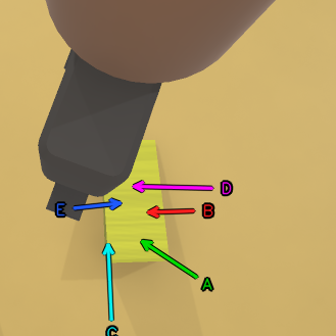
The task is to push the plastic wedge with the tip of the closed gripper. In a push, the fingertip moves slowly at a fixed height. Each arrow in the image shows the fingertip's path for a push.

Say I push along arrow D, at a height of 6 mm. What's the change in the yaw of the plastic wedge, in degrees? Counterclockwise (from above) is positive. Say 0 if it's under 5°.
32

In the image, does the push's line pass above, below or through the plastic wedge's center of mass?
Above it

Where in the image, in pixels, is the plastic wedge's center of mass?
(132, 214)

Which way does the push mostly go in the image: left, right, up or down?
left

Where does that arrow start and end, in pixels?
From (211, 188) to (134, 186)
